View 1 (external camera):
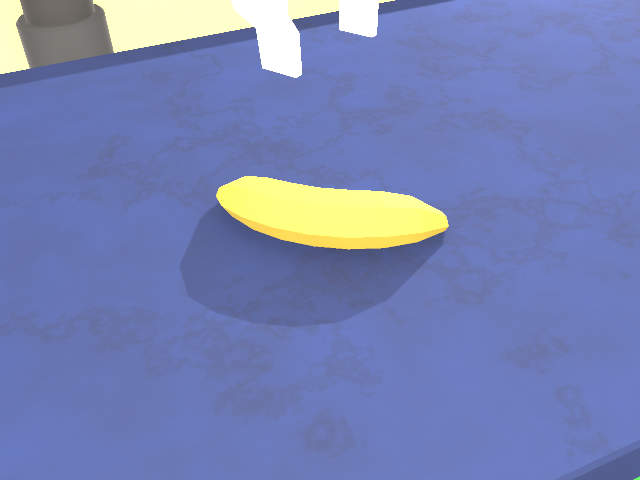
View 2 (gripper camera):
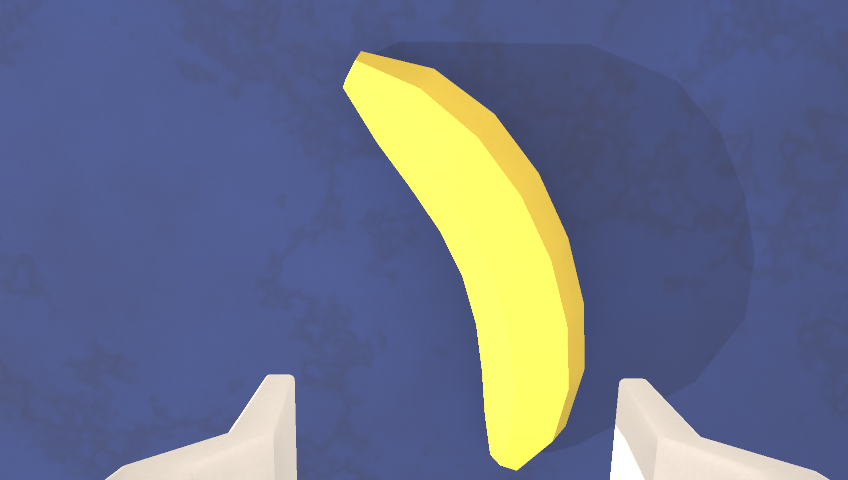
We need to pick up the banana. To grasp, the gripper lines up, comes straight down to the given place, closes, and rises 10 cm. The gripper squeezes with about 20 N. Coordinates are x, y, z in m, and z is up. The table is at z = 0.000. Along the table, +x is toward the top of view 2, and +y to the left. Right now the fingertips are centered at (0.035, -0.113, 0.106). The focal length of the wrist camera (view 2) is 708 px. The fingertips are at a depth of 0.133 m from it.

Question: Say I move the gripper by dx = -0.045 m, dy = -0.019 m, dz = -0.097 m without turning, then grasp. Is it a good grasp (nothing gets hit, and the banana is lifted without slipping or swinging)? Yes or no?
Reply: Yes

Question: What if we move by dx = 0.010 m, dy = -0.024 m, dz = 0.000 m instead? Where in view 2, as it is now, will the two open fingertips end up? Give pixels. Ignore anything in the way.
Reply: (425, 379) and (746, 383)
